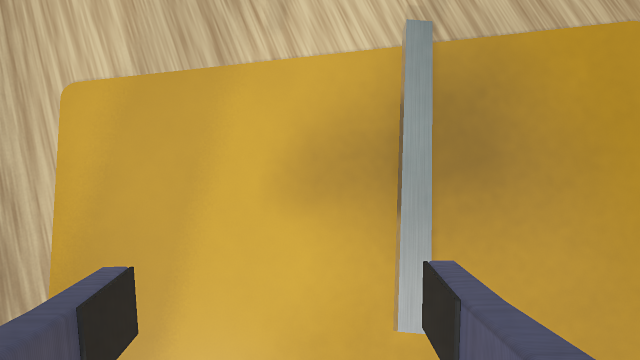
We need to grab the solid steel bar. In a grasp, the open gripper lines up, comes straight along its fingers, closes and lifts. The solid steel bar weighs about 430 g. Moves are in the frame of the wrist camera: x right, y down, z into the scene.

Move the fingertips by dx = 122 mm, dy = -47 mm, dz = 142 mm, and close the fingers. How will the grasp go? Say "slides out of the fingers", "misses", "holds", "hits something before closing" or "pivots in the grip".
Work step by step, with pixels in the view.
Open fingertips: (424, 163) and (557, 161)
Their height above the table: 11 mm
Way in: a finger hits the solid steel bar at (413, 181).
Answer: hits something before closing

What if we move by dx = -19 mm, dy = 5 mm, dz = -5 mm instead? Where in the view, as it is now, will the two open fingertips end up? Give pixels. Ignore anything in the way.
(61, 323) and (360, 316)

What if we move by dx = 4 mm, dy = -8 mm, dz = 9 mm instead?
(160, 267) and (427, 262)

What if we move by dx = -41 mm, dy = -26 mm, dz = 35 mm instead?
(70, 206) and (294, 202)

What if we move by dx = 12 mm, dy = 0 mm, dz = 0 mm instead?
(176, 300) and (461, 294)
